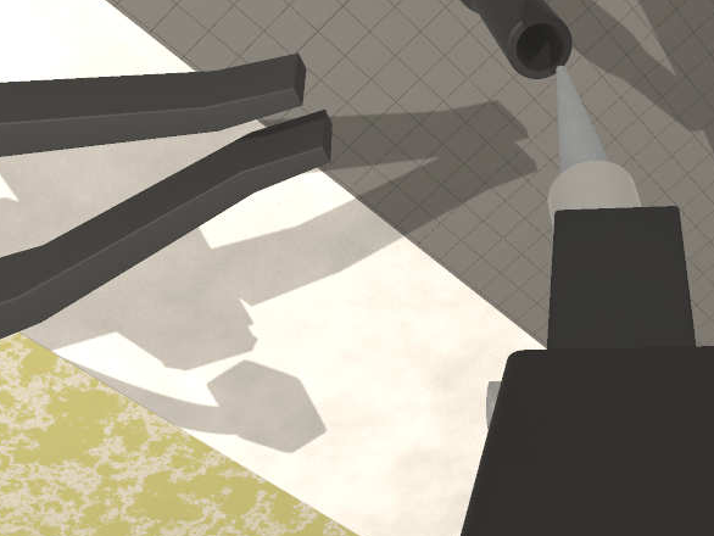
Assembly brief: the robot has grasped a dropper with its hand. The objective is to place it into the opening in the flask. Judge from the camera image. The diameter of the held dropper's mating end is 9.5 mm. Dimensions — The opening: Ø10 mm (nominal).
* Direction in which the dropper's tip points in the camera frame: [-0.11, -0.66, 0.74]
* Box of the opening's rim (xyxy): [516, 23, 563, 71]
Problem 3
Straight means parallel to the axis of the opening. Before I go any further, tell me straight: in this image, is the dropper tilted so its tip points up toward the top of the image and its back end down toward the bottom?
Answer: Yes
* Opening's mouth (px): [540, 47]
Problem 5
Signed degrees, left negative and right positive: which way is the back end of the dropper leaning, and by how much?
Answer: -8°
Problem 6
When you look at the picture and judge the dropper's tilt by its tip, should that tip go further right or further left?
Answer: The tip should go further left.
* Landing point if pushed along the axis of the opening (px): [546, 50]
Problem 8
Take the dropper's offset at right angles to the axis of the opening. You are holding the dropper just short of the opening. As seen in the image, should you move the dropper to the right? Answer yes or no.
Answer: No
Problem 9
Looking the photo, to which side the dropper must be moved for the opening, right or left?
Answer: Left
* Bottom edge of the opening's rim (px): [540, 71]
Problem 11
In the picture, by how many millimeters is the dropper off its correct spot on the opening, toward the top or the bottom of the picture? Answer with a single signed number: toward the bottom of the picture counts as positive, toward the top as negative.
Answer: +0.7 mm
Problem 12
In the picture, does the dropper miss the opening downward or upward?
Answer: It misses downward in the picture.
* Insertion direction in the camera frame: [-0.25, -0.52, 0.82]
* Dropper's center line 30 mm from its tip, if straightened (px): [610, 134]
